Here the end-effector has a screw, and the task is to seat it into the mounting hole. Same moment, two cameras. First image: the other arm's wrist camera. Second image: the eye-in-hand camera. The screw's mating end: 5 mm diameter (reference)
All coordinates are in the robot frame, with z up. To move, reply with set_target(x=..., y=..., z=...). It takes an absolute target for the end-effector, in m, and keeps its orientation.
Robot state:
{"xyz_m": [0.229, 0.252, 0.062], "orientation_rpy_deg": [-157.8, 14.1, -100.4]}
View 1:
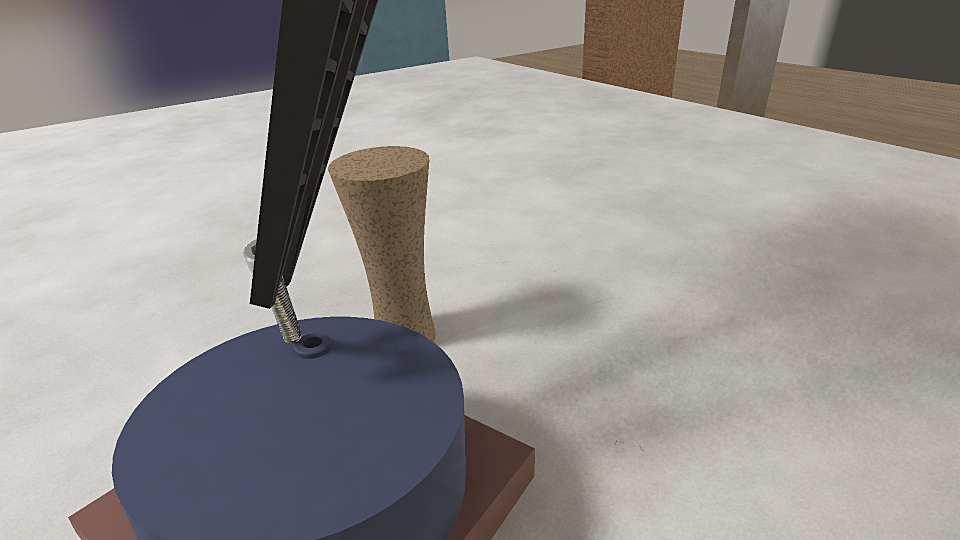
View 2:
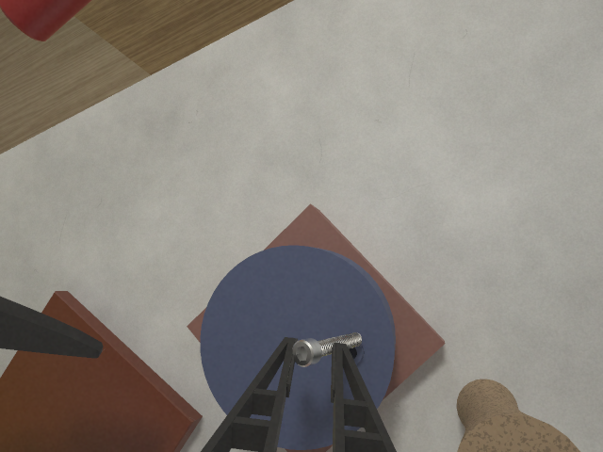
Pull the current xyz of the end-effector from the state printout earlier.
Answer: [0.229, 0.252, 0.062]
